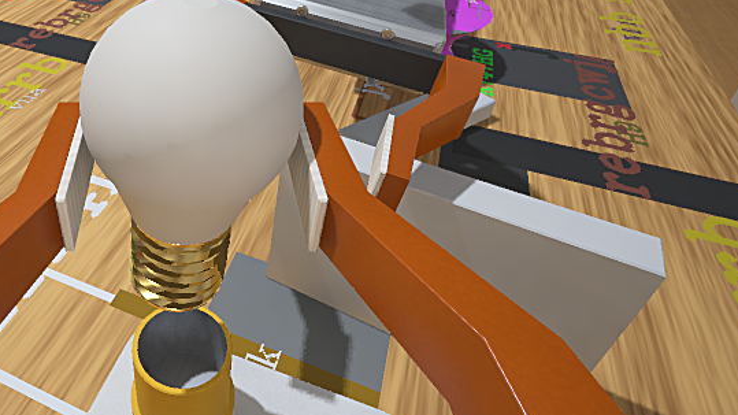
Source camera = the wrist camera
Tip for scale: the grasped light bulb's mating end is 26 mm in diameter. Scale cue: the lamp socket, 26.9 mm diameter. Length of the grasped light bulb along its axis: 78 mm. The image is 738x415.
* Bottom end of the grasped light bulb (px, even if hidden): (176, 274)
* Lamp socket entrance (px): (182, 344)
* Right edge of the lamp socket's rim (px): (226, 343)
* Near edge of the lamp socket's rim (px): (183, 388)
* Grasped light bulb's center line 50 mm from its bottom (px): (189, 124)
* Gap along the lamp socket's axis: 28.6 mm
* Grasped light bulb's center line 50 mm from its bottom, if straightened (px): (173, 124)
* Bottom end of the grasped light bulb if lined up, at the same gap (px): (181, 283)
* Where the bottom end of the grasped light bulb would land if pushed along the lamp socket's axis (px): (177, 335)
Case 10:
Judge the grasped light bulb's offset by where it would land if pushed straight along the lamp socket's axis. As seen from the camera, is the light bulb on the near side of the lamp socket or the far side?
far
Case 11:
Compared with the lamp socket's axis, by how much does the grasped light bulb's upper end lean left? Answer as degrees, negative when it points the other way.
-4.0
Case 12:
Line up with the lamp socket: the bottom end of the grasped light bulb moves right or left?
Right
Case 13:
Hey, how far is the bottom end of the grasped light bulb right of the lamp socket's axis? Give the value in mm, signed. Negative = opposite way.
-1.3
